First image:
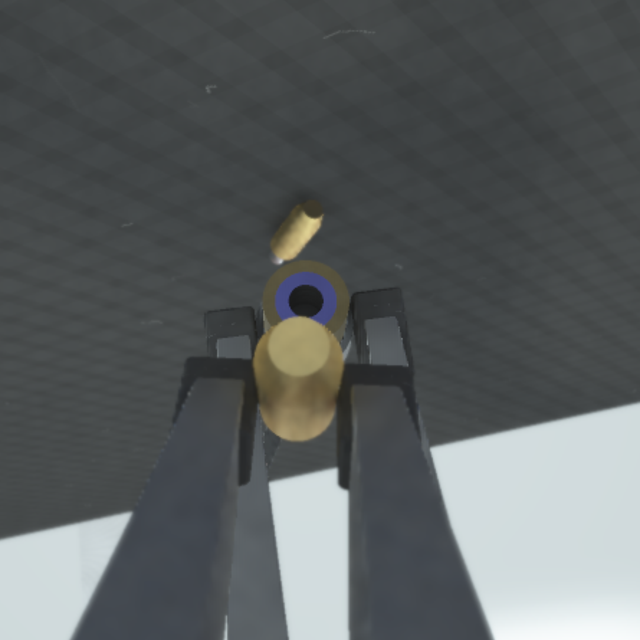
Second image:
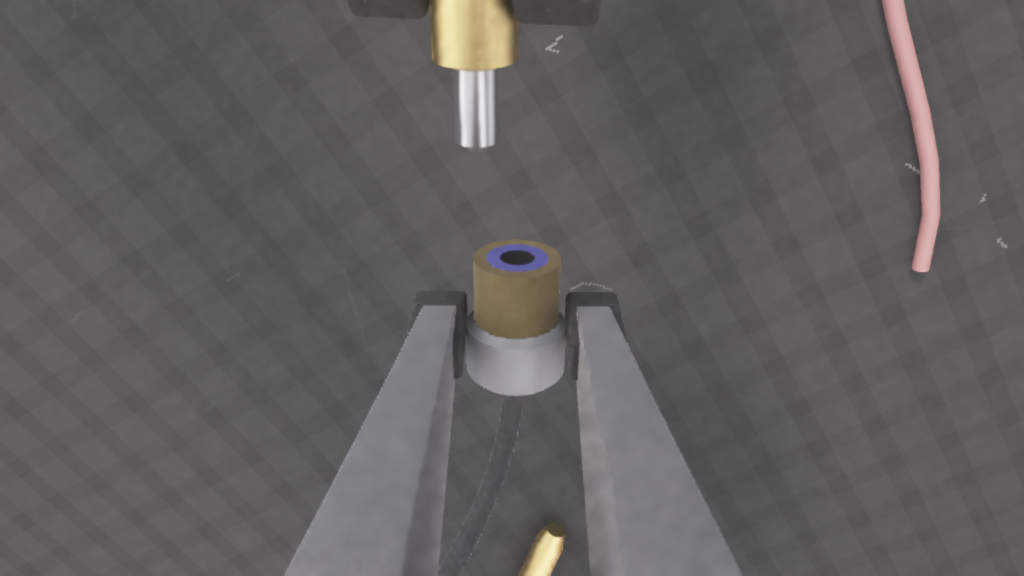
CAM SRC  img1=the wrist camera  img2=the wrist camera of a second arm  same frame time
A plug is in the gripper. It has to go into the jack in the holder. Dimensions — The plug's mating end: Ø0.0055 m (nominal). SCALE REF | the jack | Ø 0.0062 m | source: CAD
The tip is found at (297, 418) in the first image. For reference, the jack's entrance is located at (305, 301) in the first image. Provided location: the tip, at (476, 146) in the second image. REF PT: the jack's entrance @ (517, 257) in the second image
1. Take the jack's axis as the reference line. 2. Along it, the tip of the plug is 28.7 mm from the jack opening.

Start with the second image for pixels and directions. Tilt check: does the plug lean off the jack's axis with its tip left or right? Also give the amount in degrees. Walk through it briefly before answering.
Tip at (476, 146)
10 mm back along its center line: (475, 67)
If it were straight, that would be at (476, 67)
The difference has a component of 0.7 px left
At about 8.22 px/mm, that's 0.7 / 8.22 = 0.1 mm
Its rear end leans asin(0.1 / 10) = 1° that way, so its tip points right
So: 1° right
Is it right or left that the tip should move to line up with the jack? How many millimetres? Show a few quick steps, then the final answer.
Tip at (476, 146), jack at (517, 257)
Gap along the axis ≈ 28.7 mm
Pushed straight in, it lands at (478, 337)
Its miss has a component of 37.9 px left
Scale that way ≈ 6.22 px/mm
Offset = 37.9 / 6.22 = 6.1 mm
So: 6.1 mm right
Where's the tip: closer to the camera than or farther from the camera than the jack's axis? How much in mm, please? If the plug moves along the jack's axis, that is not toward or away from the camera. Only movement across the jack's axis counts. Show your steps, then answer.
The second image: tip at (476, 146), jack at (517, 257)
The first image: tip at (297, 418), jack at (305, 301)
Let g be the gap along the axis, d the offset away from the second image's camera, and s the offset to the right in the second image
s ≈ -6.1 mm
In the second image it looks 14.1 mm out along the axis: 0.9 g + 0.43 d + 0.01 s = 14.1
In the first image it looks -17.2 mm out along the axis: 0.32 g + 0.93 d + 0.2 s = -17.2
Solving: g = 28.7 mm, d = -27.0 mm
So: 27.0 mm closer
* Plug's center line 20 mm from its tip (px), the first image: (297, 389)
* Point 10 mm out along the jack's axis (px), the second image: (518, 204)
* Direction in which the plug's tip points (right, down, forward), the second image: [0.00, 0.87, 0.49]
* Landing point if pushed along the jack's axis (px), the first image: (295, 454)
